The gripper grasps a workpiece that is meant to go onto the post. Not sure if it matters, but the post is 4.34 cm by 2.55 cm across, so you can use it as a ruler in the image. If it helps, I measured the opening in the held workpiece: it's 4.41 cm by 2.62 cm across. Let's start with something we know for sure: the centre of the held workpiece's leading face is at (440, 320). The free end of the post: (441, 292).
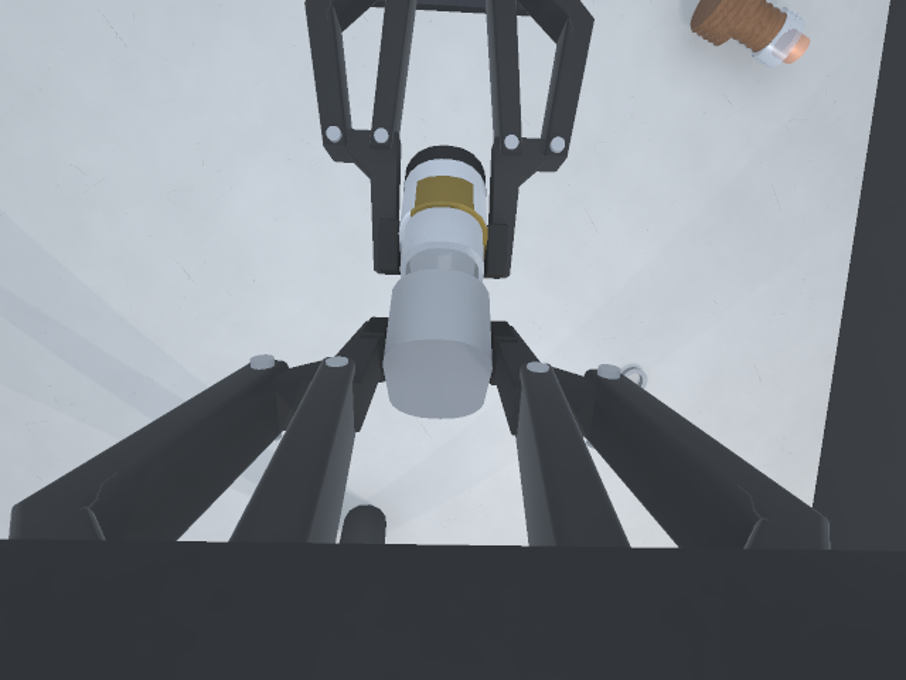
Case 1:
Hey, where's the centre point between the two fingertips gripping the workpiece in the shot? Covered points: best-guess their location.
(438, 340)
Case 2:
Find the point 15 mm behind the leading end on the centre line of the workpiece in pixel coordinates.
(438, 362)
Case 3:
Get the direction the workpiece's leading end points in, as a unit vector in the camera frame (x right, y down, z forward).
[0.02, -0.83, 0.56]
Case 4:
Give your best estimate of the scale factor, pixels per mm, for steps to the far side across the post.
2.0
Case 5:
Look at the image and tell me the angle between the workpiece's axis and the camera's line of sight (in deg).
54°
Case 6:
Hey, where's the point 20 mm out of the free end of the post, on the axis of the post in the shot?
(439, 343)
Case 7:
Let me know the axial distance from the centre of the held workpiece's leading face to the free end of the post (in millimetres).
11.4 mm
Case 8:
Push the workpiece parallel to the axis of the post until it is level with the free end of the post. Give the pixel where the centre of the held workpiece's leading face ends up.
(441, 292)
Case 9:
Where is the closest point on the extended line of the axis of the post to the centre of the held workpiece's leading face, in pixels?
(440, 320)
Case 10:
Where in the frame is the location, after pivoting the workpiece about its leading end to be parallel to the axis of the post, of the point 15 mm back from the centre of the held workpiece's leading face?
(438, 362)
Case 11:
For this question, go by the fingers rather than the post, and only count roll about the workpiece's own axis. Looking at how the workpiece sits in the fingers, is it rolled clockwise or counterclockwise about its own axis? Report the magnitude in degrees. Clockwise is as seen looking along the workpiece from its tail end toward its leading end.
0°
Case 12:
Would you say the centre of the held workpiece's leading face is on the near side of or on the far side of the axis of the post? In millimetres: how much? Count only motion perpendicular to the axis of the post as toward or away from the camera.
Far side, 0.1 mm
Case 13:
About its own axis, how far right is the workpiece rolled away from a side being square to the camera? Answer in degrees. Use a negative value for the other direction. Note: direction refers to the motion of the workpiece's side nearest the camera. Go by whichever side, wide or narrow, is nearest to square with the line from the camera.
0
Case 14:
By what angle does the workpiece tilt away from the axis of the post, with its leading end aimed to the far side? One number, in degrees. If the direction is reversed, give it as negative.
0
